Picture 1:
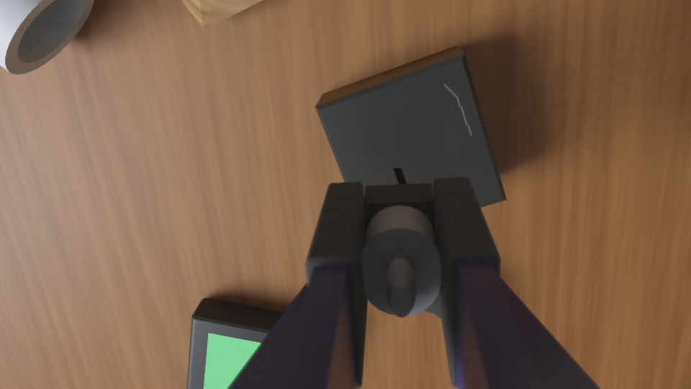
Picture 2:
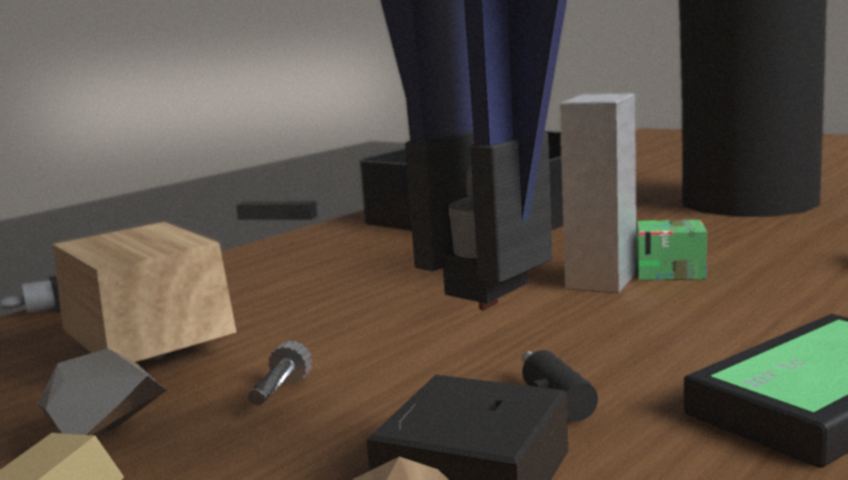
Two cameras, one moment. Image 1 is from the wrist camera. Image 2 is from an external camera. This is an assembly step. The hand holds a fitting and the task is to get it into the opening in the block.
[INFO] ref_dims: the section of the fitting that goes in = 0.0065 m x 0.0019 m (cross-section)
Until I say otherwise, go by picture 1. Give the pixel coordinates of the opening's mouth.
(400, 178)
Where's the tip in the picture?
(399, 214)
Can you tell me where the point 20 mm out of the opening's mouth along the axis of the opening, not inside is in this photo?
(402, 206)
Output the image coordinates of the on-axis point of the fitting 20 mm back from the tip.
(400, 253)
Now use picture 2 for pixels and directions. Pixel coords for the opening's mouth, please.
(495, 405)
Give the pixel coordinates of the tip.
(487, 306)
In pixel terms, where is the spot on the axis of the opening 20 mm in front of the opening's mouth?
(491, 335)
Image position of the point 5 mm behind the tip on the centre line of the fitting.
(486, 288)
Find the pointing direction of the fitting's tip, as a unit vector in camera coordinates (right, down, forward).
[0.08, 0.96, 0.27]
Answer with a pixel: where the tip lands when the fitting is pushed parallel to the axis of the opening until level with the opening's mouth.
(493, 408)
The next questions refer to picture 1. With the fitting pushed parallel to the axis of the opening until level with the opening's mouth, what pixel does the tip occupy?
(398, 172)
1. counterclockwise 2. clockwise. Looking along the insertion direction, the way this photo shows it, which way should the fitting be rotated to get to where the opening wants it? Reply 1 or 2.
1
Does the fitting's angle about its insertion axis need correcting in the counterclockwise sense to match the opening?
Yes.
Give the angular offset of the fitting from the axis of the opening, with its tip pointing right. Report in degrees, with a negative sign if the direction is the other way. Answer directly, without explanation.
0.4
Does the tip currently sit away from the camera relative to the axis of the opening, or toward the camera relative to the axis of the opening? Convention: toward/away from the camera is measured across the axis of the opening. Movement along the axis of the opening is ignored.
Toward
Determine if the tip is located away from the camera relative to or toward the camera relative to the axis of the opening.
Toward
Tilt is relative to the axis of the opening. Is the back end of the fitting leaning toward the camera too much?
Yes
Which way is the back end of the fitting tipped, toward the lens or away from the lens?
Toward the lens
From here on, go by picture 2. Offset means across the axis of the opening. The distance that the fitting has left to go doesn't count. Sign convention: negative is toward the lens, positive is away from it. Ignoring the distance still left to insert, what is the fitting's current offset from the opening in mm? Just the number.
-1.7
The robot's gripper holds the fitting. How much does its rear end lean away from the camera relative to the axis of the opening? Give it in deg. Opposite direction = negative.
-1.5
